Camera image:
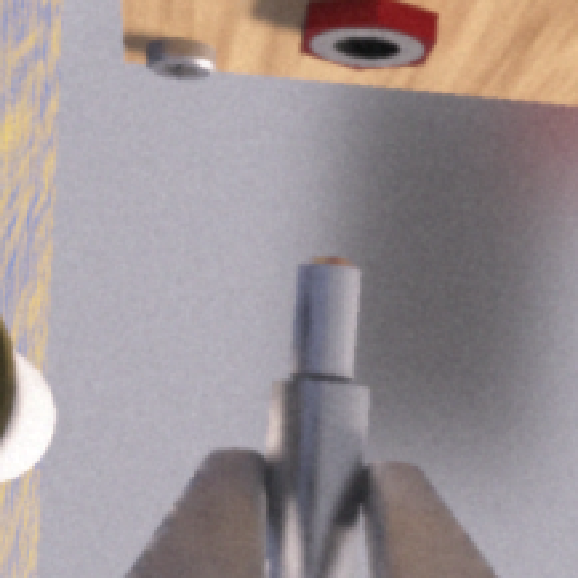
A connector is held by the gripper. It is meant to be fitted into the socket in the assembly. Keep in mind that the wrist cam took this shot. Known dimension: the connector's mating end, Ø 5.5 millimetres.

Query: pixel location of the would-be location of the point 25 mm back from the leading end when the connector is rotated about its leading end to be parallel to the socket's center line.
[307, 547]

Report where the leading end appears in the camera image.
[329, 260]

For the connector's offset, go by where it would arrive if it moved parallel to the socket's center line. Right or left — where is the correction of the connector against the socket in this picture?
Right

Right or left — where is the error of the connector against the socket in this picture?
Left

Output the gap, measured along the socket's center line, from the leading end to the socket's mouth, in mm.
18.3 mm

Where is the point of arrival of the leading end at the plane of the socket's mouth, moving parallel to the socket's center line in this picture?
[345, 52]

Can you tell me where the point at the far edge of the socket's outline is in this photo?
[365, 58]

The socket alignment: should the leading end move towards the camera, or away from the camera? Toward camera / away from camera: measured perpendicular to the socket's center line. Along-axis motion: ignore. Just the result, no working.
Towards

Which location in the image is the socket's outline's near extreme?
[367, 36]

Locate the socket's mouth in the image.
[366, 47]

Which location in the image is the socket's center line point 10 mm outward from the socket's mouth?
[358, 163]

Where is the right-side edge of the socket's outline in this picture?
[400, 49]

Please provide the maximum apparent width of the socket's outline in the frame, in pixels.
68 px

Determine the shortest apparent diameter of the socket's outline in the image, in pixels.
22 px

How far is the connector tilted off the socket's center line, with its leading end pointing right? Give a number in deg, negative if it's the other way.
0
